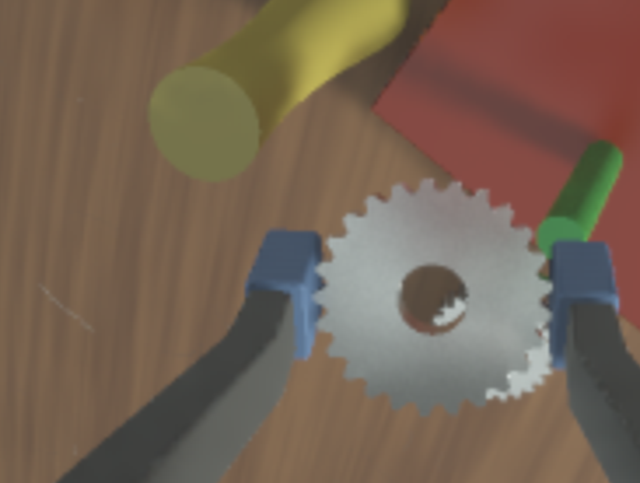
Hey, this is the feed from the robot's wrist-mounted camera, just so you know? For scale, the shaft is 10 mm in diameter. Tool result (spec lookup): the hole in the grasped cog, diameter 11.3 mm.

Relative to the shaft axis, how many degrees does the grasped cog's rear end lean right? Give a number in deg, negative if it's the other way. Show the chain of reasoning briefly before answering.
Leading end at (435, 291)
10 mm back along its center line: (432, 300)
If it were straight, that would be at (415, 318)
The difference has a component of 15.7 px right
At about 6.05 px/mm, that's 15.7 / 6.05 = 2.6 mm
Its rear end leans asin(2.6 / 10) = 15° that way, so its leading end points left
Answer: +15
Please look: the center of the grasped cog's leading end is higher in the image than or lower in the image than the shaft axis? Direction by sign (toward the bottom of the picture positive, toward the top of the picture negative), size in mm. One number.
-4.5
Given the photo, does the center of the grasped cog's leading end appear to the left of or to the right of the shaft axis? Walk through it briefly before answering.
Leading end at (435, 291), shaft at (560, 239)
Gap along the axis ≈ 38.1 mm
Pushed straight on, it lands at (494, 211)
Its miss has a component of 66.2 px left
Scale that way ≈ 4.88 px/mm
Offset = 66.2 / 4.88 = 13.6 mm
Answer: left
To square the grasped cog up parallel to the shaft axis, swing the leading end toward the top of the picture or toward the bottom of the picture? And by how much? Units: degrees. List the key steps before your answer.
Leading end at (435, 291)
10 mm back along its center line: (432, 300)
If it were straight, that would be at (415, 318)
The difference has a component of 17.7 px toward the top of the picture
At about 5.64 px/mm, that's 17.7 / 5.64 = 3.1 mm
Its rear end leans asin(3.1 / 10) = 18° that way, so its leading end points toward the bottom of the picture
Answer: up, 18 degrees
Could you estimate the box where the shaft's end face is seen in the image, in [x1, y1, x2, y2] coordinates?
[536, 216, 584, 262]
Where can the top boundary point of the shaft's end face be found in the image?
(561, 216)
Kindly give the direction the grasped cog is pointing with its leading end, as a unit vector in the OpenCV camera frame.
[0.00, -0.01, 1.00]
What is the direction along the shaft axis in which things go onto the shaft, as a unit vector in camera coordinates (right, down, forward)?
[0.27, -0.31, 0.91]
